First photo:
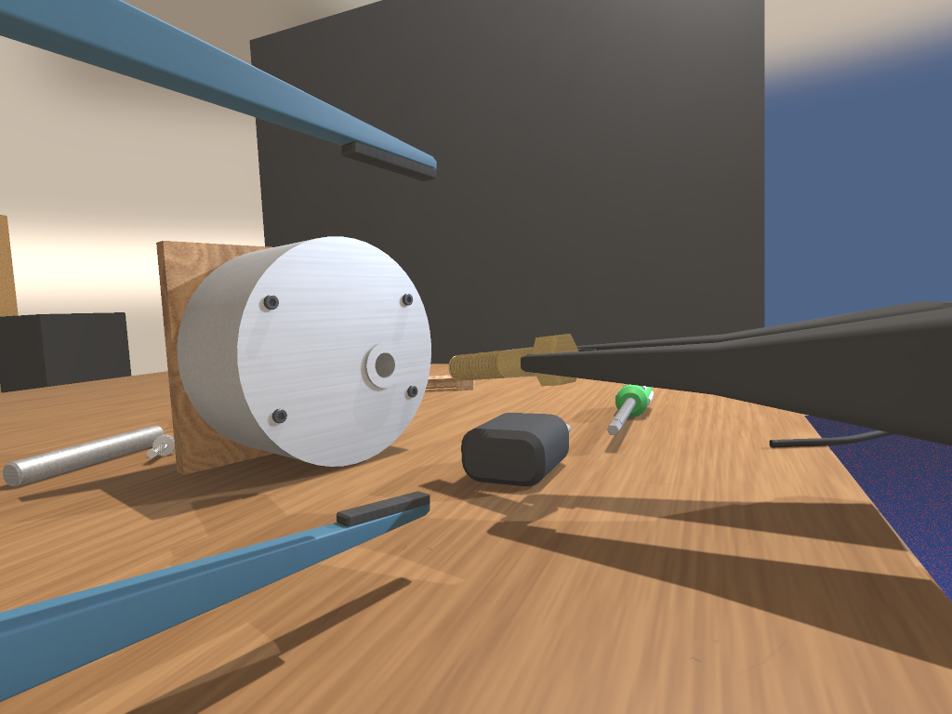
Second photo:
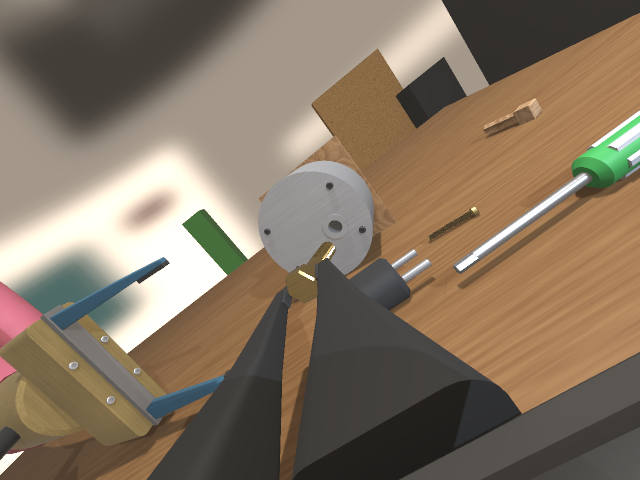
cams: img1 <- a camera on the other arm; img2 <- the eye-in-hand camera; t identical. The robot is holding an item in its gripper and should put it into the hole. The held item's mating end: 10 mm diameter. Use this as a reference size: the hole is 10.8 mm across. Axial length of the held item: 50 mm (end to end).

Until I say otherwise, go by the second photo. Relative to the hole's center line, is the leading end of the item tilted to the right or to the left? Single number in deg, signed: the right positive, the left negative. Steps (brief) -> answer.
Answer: Leading end at [328, 248]
50 mm back along its center line: [301, 287]
If it were straight, that would be at [311, 293]
The difference has a component of 11.5 px to the left
At about 2.13 px/mm, that's 11.5 / 2.13 = 5.4 mm
Its tail end leans asin(5.4 / 50) = 6° that way, so its leading end points to the right
=> +6

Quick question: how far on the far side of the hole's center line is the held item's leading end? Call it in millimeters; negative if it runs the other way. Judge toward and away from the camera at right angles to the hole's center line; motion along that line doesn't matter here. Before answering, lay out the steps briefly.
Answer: The second photo: leading end at [328, 248], hole at [335, 226]
The first photo: leading end at [457, 368], hole at [385, 365]
Let g be the gap along the axis, d the offset away from the second photo's camera, and s the offset to the right in the second photo
s ≈ 0.8 mm
In the second photo it looks 14.2 mm out along the axis: 0.38 g + 0.92 d = 14.2
In the first photo it looks 26.9 mm out along the axis: 0.63 g - 0.57 d + 0.52 s = 26.9
Solving: g = 40.8 mm, d = -1.4 mm
=> -1.4

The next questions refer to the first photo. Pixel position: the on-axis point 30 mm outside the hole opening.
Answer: [434, 367]

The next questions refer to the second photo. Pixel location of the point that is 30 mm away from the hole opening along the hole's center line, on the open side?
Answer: [328, 243]

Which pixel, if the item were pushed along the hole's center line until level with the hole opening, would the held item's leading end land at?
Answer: [336, 225]

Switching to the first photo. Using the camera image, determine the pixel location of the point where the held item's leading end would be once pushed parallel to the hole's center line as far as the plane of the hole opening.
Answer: [388, 364]
